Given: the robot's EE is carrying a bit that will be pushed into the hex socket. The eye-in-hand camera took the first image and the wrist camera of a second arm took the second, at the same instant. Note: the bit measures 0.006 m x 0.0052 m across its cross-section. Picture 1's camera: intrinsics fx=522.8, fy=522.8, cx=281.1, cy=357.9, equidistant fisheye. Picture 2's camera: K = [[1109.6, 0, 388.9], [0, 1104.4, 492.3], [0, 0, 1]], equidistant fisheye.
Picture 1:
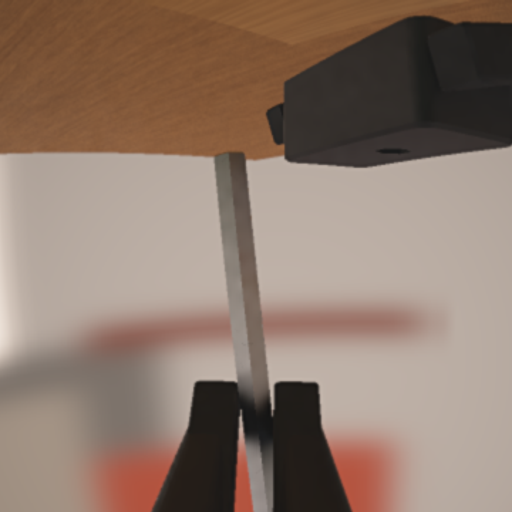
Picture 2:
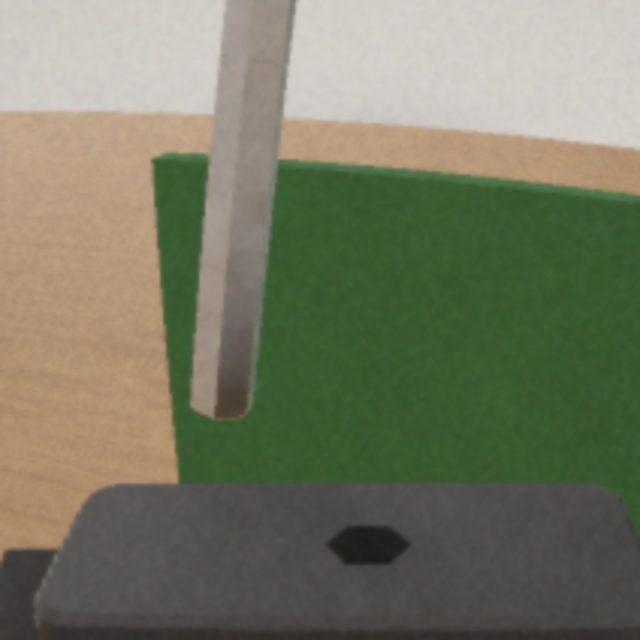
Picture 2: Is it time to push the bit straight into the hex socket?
Not yet. Tilt the bit's rear end 8° to the left and 3° further from the camera, pivoting on its tip. Twist it 24° clockwise, as seen from its rear end. Shift the bit 11.2 mm to the right and 25.2 mm nearer to the camera. Then push it straight in.
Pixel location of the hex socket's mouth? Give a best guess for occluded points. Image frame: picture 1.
(393,151)
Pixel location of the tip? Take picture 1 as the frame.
(229,155)
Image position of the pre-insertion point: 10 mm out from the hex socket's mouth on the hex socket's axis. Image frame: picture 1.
(393,209)
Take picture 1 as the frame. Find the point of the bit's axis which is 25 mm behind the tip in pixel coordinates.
(244,300)
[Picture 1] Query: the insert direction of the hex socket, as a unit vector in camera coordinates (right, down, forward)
[-0.01, -0.97, -0.23]
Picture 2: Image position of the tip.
(221,408)
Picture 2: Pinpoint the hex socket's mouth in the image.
(368,544)
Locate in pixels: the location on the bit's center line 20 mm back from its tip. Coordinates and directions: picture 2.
(240,197)
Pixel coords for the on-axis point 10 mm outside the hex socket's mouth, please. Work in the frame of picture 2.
(367,417)
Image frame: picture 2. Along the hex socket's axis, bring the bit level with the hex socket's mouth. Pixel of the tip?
(222,413)
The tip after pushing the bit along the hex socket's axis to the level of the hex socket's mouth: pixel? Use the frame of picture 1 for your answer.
(229,152)
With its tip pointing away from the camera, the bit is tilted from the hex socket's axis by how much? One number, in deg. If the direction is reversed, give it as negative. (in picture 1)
6
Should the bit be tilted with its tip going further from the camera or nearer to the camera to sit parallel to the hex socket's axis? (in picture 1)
nearer
